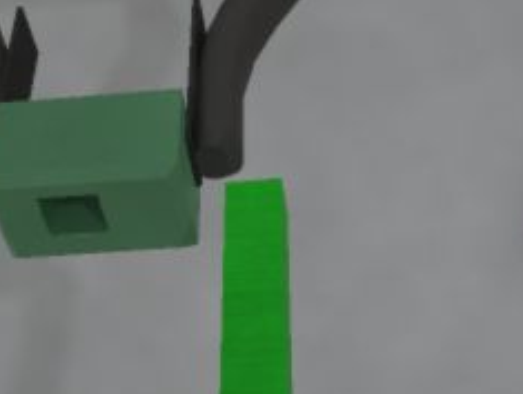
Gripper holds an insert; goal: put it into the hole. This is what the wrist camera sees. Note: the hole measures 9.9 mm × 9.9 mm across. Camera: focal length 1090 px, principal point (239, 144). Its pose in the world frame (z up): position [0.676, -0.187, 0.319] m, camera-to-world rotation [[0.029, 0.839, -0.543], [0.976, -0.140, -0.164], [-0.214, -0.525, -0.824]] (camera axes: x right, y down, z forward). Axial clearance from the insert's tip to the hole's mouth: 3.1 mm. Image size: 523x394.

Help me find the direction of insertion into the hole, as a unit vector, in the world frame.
[-0.99, 0.00, -0.16]

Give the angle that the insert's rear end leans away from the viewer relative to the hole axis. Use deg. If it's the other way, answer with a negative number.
0

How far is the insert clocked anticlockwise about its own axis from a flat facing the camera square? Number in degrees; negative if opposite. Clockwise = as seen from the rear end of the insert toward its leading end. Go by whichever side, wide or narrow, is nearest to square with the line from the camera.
7

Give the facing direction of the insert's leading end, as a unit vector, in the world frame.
[-0.99, 0.00, -0.16]

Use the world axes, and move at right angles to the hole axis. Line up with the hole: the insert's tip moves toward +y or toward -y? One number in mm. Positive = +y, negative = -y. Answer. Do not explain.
-30.7

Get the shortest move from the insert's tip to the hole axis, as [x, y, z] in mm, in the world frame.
[0.4, -30.7, -2.2]

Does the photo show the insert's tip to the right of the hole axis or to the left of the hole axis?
right

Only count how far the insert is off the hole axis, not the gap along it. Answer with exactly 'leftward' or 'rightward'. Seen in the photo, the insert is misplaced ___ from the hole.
rightward

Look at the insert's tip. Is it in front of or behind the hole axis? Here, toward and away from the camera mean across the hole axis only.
in front

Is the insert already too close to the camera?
Yes

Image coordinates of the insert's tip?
(256, 197)

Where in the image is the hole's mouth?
(73, 216)

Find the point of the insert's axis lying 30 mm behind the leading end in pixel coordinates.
(257, 370)

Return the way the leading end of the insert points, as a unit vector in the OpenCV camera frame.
[0.01, -0.75, 0.66]

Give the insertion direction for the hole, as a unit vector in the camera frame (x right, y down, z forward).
[0.01, -0.74, 0.67]

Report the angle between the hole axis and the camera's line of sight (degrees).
52°

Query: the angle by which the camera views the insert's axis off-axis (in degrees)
51°

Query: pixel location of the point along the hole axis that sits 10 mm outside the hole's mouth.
(66, 266)

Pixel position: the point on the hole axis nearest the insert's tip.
(71, 231)

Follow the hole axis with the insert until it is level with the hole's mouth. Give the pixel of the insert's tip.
(256, 182)
